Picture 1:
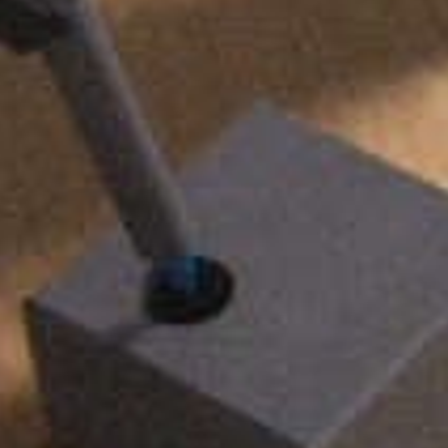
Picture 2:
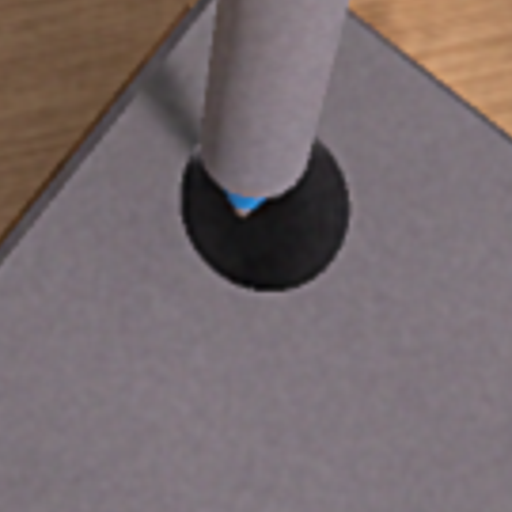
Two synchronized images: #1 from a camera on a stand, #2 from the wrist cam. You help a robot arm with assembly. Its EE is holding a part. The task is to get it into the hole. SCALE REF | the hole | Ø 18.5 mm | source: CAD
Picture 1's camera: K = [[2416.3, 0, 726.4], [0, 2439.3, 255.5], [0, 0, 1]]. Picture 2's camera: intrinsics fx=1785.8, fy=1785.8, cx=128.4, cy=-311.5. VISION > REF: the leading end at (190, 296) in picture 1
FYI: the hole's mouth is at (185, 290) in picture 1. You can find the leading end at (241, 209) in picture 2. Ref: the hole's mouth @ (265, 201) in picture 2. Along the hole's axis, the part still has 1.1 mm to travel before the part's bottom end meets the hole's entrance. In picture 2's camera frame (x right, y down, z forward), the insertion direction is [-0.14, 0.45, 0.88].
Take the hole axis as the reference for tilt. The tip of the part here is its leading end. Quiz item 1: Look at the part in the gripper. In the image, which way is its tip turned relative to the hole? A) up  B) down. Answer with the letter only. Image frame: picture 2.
B

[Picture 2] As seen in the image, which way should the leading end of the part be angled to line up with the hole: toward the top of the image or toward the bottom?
top

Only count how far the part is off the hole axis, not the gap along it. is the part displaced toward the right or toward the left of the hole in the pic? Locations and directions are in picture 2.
toward the left

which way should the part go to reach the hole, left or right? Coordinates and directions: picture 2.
right

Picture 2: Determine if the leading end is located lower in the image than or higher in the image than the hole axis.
lower
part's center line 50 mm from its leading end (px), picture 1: (110, 123)
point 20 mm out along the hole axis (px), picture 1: (173, 213)
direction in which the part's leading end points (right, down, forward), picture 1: [0.10, 0.60, 0.80]
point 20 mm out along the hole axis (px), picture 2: (308, 160)
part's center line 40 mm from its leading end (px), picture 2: (273, 44)
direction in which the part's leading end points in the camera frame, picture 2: [-0.02, 0.60, 0.80]
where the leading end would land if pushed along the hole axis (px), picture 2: (239, 212)
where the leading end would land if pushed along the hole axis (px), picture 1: (191, 300)
